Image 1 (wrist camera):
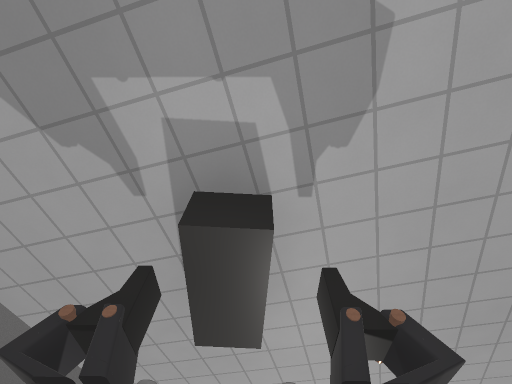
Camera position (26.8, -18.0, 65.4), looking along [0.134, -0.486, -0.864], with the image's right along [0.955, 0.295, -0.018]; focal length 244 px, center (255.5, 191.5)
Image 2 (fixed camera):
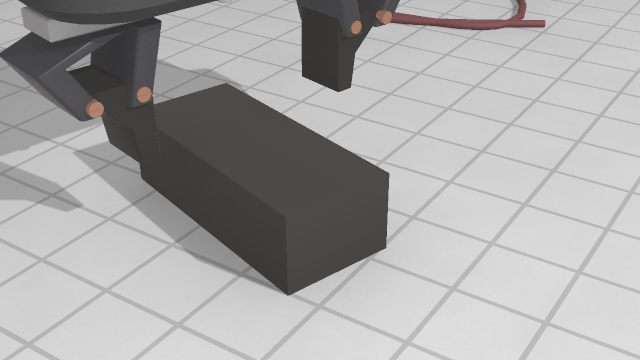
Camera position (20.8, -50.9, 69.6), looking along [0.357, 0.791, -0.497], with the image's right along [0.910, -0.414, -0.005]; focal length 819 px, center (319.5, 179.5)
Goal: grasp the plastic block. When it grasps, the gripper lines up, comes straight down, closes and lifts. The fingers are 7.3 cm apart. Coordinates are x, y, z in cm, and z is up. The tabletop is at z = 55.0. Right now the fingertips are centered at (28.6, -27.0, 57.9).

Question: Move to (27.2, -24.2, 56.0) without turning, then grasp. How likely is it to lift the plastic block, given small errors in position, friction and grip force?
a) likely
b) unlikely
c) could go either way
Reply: a
